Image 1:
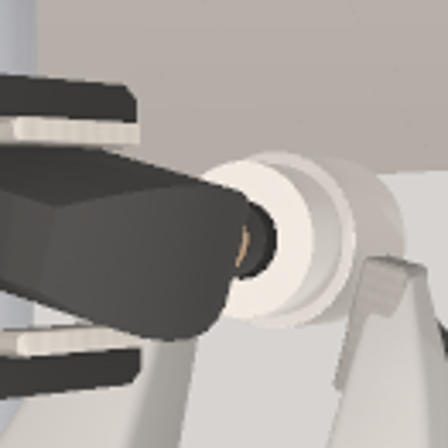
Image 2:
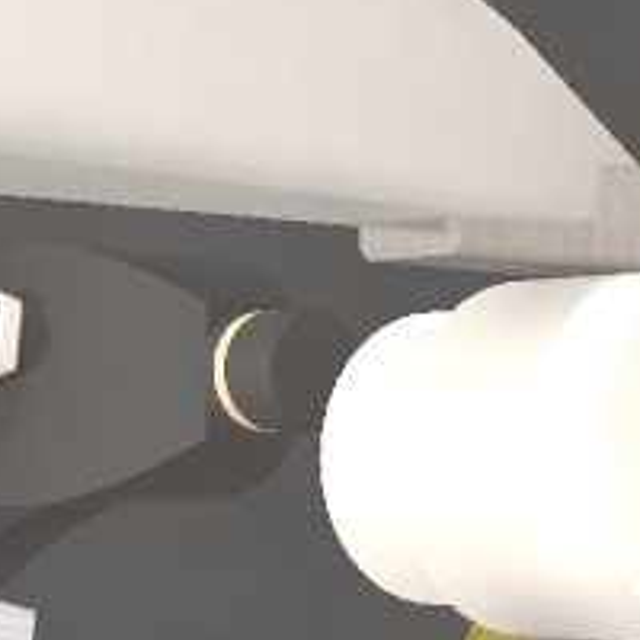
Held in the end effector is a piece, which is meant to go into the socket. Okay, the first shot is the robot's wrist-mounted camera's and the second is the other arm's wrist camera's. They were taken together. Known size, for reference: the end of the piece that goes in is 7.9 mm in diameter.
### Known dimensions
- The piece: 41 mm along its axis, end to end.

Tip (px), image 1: (233, 238)
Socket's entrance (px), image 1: (241, 239)
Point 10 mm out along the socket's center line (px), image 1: (198, 239)
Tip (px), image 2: (319, 369)
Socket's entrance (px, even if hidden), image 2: (439, 458)
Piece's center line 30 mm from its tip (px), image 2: (59, 378)
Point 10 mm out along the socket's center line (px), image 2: (333, 458)
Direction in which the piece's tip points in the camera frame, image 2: [0.79, 0.00, -0.62]
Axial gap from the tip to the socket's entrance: 13.5 mm
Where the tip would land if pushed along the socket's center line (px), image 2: (459, 364)
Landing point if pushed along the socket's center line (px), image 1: (289, 239)
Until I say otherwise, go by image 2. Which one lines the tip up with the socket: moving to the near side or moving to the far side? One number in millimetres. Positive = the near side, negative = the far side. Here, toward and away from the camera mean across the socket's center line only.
+1.8
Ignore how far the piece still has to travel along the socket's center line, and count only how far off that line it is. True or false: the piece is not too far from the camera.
False
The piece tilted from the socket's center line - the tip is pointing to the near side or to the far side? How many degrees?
0°
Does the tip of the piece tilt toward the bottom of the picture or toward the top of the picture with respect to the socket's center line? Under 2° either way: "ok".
ok
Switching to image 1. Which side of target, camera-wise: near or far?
Near.
